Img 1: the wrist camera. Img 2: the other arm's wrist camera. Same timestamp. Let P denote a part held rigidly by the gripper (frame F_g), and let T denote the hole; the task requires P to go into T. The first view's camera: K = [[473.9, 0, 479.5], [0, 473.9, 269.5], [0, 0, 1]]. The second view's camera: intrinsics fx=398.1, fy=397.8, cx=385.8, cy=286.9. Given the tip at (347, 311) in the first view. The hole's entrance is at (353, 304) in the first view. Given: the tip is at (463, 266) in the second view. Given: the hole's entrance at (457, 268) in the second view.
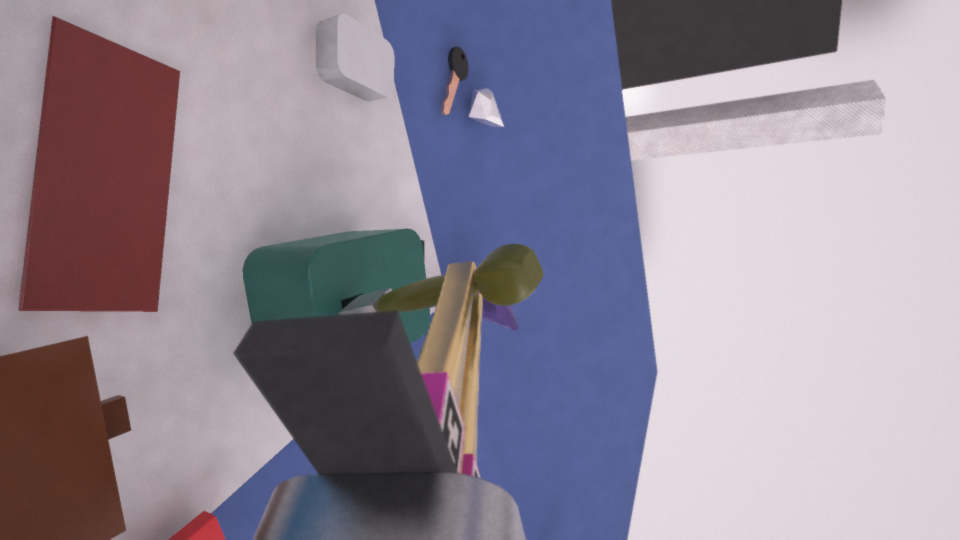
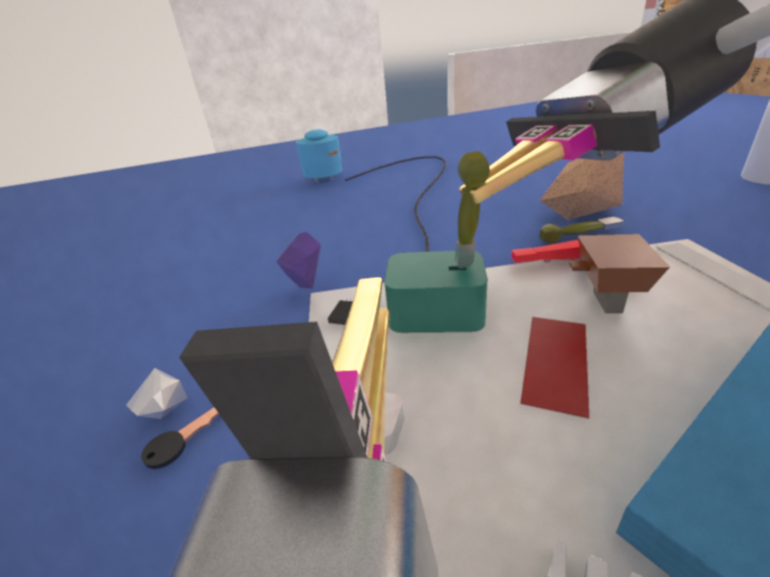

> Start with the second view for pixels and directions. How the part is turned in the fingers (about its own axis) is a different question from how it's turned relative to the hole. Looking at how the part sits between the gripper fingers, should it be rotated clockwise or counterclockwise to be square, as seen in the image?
Counterclockwise

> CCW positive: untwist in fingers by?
+9°

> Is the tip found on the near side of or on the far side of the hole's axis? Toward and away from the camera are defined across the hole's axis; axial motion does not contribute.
far side

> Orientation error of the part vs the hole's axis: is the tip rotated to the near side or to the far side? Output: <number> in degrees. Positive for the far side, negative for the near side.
12

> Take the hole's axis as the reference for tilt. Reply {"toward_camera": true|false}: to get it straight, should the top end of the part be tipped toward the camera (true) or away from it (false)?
{"toward_camera": false}

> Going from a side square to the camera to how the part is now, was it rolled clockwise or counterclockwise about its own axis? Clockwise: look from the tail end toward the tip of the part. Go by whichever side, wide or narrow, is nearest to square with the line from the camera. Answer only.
counterclockwise

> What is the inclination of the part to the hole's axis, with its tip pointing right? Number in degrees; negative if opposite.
-4

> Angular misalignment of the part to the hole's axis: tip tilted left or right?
left

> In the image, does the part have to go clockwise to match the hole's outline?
Yes.

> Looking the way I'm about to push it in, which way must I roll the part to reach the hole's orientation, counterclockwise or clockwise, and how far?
Clockwise, 18°.
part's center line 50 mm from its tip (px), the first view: (456, 286)
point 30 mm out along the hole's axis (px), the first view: (420, 308)
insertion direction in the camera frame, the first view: [-0.87, 0.00, 0.49]
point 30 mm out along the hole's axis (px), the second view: (457, 225)
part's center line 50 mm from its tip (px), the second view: (470, 199)
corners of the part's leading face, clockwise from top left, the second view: (457, 265), (467, 263), (469, 266), (459, 268)
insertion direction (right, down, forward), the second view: [0.09, 0.85, 0.53]
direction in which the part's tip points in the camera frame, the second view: [0.06, 0.71, 0.70]
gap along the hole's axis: 0.6 mm
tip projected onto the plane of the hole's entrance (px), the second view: (463, 266)
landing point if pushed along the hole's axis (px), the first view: (345, 311)
